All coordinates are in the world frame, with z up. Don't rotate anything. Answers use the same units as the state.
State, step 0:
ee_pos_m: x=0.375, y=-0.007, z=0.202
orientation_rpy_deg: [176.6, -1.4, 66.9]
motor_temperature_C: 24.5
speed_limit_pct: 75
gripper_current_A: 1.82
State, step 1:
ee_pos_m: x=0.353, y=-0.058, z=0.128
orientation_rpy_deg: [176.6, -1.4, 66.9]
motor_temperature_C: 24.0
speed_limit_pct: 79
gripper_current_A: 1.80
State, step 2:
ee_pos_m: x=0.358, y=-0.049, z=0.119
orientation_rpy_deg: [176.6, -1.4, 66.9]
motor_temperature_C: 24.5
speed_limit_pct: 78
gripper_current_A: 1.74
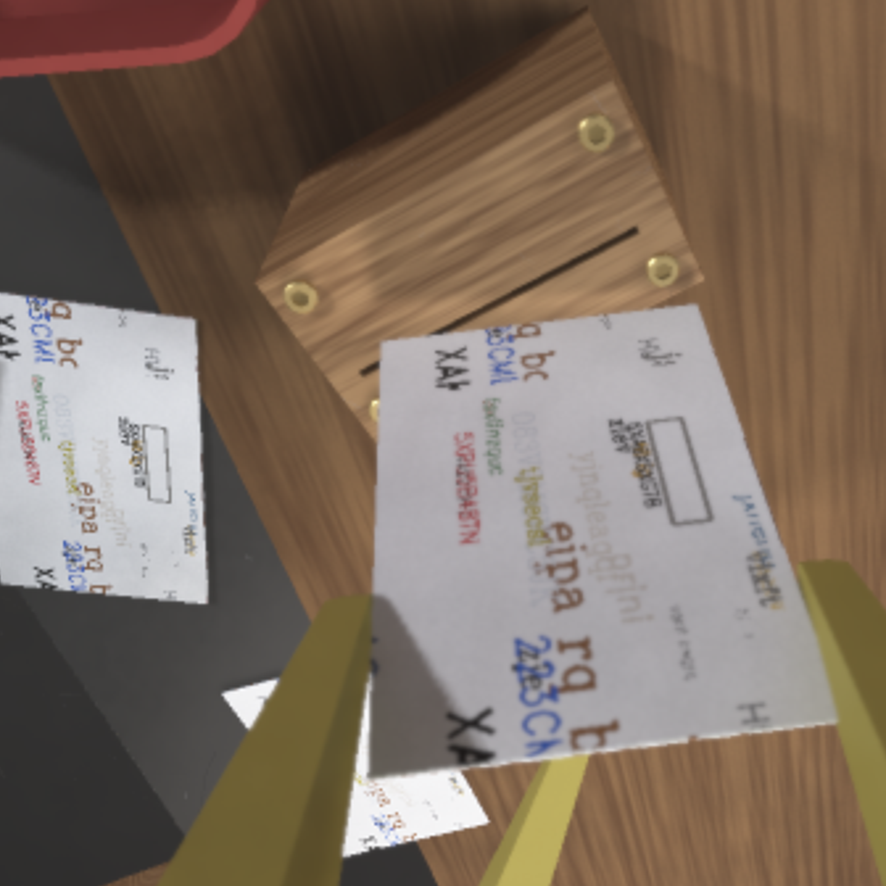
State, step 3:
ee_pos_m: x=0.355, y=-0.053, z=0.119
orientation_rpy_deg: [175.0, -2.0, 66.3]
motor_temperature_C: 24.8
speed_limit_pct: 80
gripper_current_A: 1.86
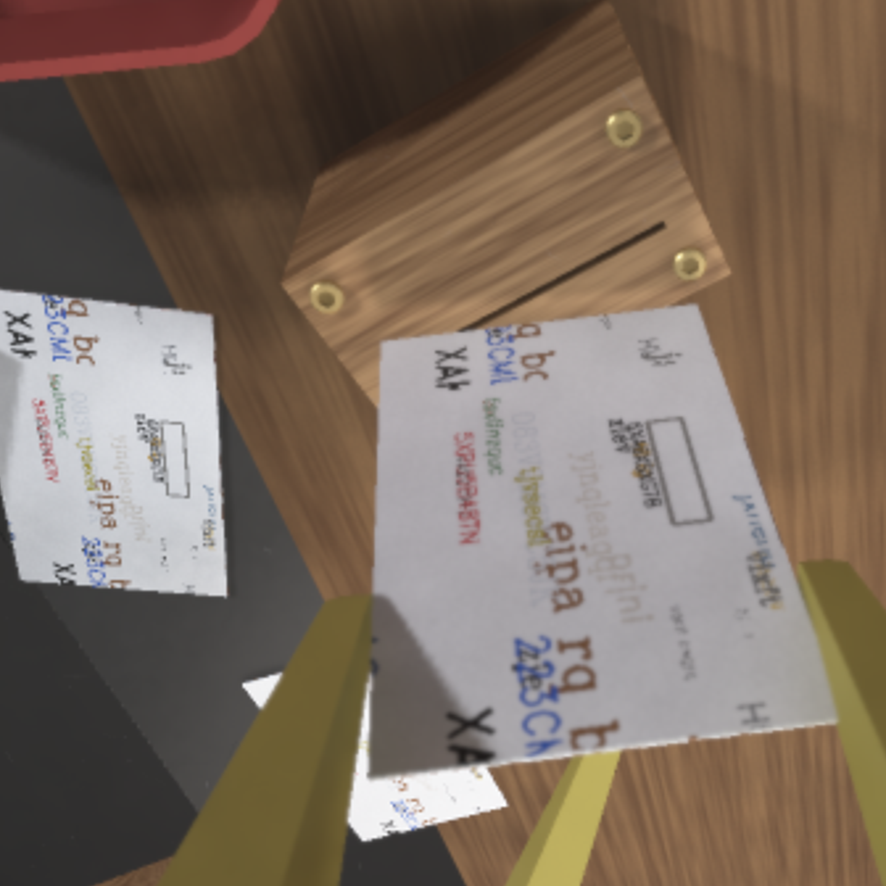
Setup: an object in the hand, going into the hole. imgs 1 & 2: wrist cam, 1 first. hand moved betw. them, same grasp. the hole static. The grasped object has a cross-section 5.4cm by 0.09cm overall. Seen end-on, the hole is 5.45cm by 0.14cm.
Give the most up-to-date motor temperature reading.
24.8 C
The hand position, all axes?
x=0.355, y=-0.053, z=0.119
